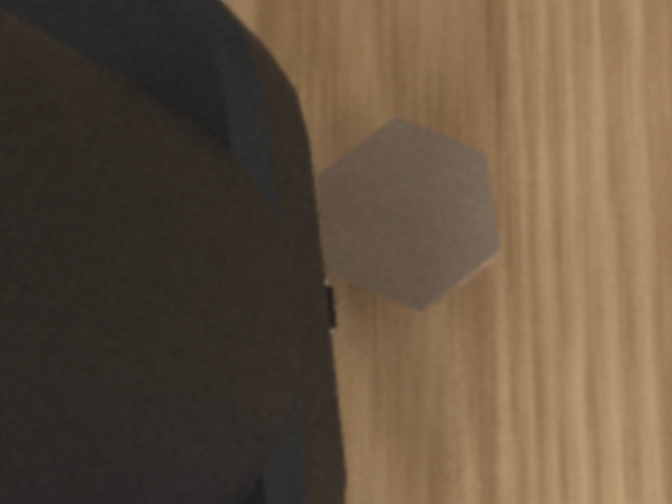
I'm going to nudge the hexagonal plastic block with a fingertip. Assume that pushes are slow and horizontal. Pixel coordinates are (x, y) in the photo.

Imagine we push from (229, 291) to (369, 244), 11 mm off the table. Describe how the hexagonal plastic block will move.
It slides along with almost no turn.

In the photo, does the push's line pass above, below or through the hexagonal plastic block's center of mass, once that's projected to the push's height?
Through it

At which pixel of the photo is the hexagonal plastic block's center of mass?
(416, 220)
